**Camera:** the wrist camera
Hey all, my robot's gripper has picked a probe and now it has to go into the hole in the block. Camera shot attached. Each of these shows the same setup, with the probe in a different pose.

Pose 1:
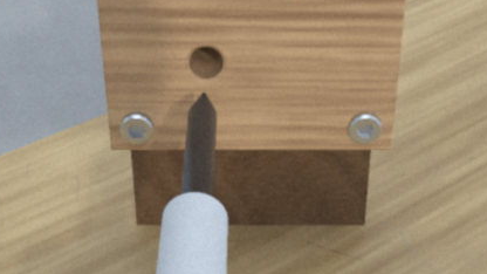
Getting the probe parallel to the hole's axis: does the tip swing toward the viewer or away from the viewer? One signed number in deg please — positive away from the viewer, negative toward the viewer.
0
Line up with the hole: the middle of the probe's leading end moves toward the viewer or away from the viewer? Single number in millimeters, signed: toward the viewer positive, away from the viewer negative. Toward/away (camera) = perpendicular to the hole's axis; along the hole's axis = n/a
0.0
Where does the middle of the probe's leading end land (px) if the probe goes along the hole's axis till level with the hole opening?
(206, 64)
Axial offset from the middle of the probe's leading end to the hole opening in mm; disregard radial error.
11.5 mm

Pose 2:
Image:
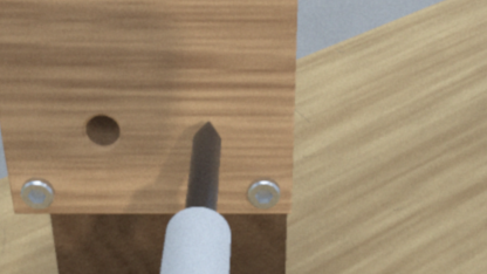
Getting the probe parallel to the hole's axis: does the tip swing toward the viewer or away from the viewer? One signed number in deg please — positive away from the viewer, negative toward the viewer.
-3
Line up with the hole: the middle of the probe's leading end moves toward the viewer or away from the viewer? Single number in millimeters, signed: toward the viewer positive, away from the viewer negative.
-8.5
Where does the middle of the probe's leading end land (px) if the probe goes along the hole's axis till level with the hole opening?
(209, 108)
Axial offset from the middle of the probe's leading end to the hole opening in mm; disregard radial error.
5.6 mm

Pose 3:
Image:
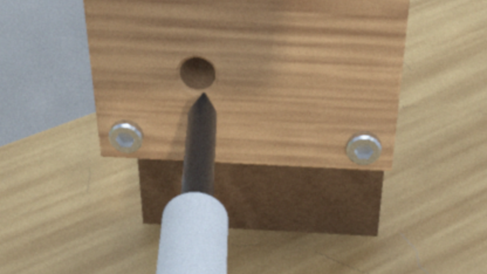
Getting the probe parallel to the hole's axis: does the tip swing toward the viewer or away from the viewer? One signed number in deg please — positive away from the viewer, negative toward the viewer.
-4
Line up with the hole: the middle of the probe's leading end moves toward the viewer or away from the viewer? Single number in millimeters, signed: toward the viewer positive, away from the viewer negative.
1.8
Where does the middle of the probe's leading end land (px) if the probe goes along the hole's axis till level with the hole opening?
(205, 87)
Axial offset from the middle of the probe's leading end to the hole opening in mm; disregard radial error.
2.4 mm

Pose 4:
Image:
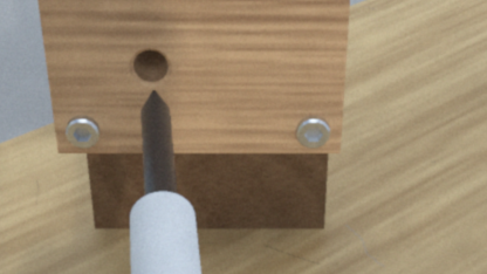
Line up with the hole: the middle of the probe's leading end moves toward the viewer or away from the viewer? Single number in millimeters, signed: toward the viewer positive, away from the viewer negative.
-0.7
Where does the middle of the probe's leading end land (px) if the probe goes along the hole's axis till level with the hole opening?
(158, 65)
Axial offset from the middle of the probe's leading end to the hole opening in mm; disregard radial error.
10.0 mm

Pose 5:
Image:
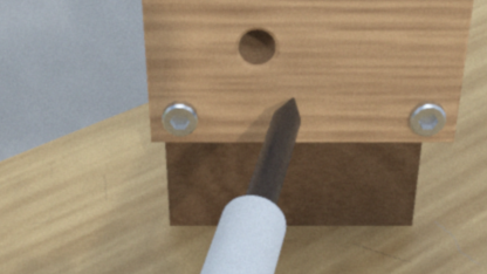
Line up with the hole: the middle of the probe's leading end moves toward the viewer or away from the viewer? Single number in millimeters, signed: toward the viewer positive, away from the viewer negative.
9.7
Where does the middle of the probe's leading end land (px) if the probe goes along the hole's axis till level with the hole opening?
(293, 98)
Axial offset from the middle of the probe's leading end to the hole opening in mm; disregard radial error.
0.2 mm

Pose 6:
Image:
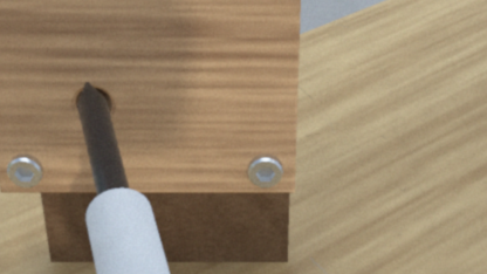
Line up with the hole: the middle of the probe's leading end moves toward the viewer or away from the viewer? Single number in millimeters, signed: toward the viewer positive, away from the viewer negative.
-4.0
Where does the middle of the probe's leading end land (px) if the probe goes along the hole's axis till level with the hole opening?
(87, 82)
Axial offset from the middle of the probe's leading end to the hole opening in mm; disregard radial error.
0.2 mm

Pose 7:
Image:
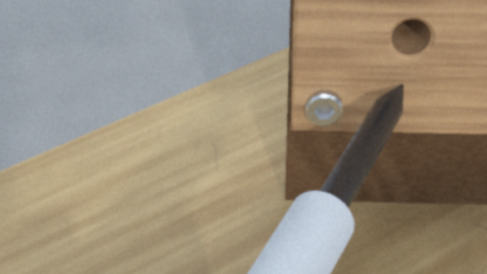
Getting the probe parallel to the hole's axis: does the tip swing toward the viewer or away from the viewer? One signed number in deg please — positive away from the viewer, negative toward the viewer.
-5
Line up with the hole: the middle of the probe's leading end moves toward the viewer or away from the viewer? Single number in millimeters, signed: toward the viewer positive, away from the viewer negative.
8.2
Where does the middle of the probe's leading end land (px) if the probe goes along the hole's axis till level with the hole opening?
(401, 84)
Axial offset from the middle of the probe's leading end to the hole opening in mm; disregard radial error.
0.3 mm

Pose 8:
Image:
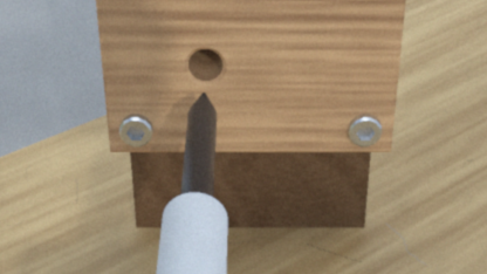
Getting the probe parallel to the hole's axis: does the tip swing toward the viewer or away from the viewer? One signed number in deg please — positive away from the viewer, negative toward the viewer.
0
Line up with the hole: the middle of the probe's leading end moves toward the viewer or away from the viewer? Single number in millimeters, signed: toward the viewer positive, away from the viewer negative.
-0.1
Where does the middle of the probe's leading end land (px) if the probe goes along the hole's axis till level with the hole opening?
(205, 66)
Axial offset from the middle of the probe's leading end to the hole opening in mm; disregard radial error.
10.7 mm
